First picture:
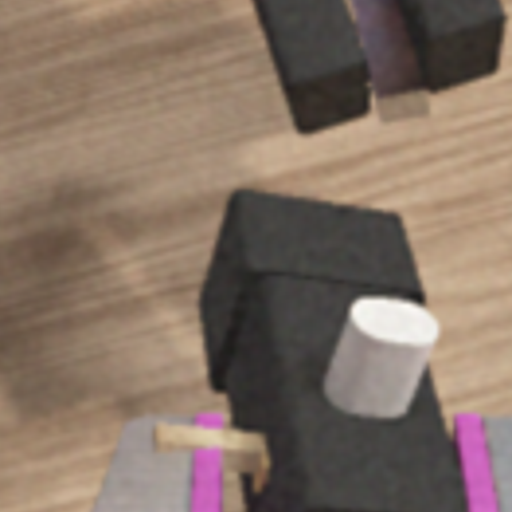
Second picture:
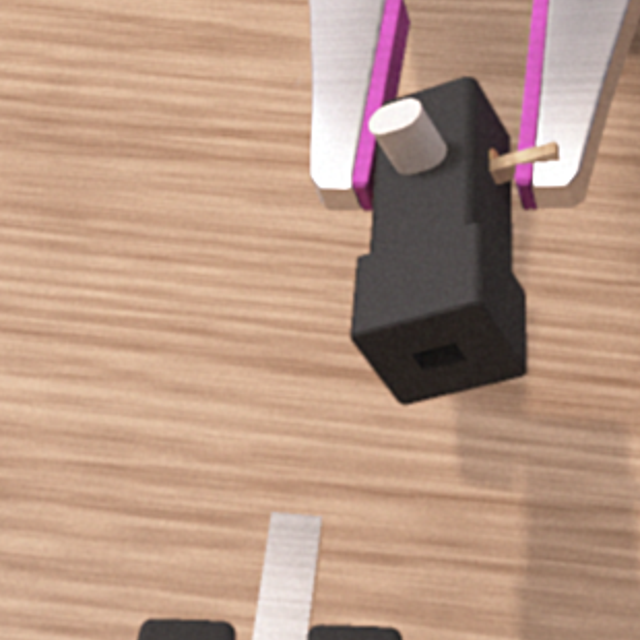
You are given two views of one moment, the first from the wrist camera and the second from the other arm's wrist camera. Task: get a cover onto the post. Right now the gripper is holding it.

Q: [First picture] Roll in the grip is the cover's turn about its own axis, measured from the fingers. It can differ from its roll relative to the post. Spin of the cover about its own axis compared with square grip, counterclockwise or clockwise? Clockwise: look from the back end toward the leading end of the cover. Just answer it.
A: clockwise
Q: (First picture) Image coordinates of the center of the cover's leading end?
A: (298, 259)
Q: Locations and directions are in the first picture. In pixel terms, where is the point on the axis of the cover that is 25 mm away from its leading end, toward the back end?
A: (340, 453)
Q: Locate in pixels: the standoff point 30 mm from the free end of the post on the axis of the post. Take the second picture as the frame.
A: (332, 267)
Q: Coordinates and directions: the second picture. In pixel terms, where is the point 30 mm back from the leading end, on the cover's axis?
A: (444, 165)
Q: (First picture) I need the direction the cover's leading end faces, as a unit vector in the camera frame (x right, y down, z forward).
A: [-0.11, -0.67, 0.74]
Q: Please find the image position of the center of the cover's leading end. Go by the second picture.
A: (439, 357)
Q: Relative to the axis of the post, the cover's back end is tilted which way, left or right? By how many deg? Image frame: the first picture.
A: right, 2°
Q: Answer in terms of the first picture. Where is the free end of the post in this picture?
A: (403, 107)
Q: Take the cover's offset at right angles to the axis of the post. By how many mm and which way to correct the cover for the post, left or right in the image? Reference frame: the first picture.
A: 13 mm right
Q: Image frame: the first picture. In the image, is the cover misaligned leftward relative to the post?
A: Yes
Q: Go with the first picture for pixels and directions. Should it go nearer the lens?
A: Yes
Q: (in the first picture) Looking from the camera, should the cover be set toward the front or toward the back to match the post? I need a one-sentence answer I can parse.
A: It should be set toward the front.
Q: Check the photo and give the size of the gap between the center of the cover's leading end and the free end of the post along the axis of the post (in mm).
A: 21 mm
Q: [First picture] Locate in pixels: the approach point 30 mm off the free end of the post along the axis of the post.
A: (446, 251)
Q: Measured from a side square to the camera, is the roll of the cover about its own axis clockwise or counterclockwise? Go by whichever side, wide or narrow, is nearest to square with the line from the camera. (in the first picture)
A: clockwise
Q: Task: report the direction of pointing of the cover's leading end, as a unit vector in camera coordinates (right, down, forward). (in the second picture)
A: [-0.08, 0.64, -0.77]
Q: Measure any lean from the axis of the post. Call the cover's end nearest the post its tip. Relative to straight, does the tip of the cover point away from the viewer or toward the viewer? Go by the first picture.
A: toward
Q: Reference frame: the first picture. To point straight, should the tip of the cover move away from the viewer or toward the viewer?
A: away
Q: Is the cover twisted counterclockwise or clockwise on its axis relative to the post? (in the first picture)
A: clockwise
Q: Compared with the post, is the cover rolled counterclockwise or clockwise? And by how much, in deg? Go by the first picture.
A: clockwise, 25°
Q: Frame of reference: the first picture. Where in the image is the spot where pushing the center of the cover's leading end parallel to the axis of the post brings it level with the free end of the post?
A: (285, 157)
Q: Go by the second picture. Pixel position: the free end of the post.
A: (297, 520)
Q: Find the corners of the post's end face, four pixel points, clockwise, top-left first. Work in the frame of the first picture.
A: (377, 98), (426, 90), (430, 115), (381, 124)
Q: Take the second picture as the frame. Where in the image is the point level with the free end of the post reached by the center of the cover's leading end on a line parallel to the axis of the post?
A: (424, 543)
